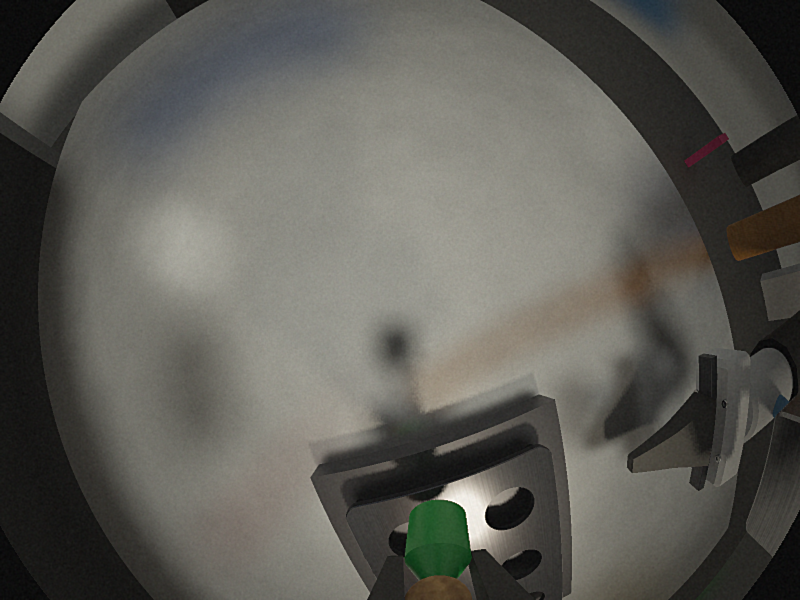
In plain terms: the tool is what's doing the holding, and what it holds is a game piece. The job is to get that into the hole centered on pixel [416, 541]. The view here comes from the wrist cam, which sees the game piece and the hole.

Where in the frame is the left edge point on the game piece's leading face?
(410, 519)

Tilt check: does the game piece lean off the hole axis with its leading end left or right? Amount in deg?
right, 8°

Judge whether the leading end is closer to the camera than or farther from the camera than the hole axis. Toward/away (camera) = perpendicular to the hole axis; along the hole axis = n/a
closer

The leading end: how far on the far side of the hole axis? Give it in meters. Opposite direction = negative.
-0.0205

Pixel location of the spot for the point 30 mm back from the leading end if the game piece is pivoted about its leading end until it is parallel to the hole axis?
(452, 577)

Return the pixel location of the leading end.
(437, 517)

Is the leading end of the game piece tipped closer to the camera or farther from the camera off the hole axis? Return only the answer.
closer

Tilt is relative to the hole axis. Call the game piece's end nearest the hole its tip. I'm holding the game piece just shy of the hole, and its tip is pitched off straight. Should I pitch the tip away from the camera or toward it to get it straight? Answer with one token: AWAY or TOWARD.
AWAY

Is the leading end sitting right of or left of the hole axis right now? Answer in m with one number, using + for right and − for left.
0.0092

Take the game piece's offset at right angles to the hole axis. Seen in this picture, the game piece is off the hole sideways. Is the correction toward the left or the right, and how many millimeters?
Toward the left, 9.2 mm

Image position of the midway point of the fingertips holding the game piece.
(436, 559)

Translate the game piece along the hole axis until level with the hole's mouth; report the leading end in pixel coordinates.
(433, 499)

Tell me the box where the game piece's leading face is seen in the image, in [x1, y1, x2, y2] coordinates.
[410, 499, 464, 533]

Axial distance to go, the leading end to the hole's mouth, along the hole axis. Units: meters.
0.0128 m

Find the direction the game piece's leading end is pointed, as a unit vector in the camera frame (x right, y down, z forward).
[0.11, -0.11, 0.99]
